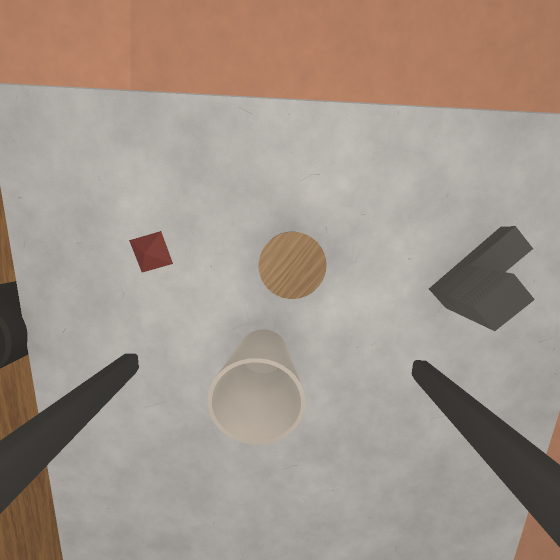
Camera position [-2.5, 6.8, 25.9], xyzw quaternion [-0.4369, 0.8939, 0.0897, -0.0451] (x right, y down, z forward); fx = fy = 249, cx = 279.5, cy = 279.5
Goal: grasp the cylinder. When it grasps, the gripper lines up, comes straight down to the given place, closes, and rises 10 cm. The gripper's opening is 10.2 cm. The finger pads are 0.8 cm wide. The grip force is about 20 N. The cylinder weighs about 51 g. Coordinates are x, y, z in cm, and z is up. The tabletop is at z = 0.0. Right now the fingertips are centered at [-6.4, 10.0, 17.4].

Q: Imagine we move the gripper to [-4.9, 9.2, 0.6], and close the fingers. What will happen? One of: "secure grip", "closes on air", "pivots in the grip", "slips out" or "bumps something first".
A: secure grip

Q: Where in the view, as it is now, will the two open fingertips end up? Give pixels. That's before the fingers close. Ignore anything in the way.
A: [225, 260] and [325, 263]

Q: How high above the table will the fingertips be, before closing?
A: 0.6 cm

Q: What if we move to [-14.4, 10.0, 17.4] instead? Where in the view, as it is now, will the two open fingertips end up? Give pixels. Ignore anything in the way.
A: [272, 499] and [512, 503]

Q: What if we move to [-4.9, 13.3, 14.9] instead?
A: [95, 351] and [309, 356]
